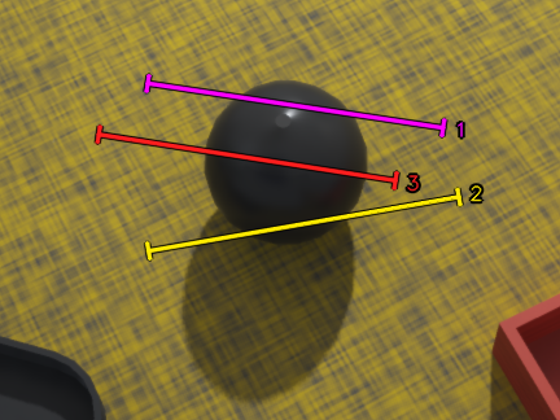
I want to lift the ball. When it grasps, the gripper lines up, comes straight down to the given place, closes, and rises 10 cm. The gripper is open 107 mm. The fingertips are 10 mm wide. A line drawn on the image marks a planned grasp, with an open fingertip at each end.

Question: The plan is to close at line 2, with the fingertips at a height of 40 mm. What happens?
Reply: A finger catches its edge, and pushes it aside.
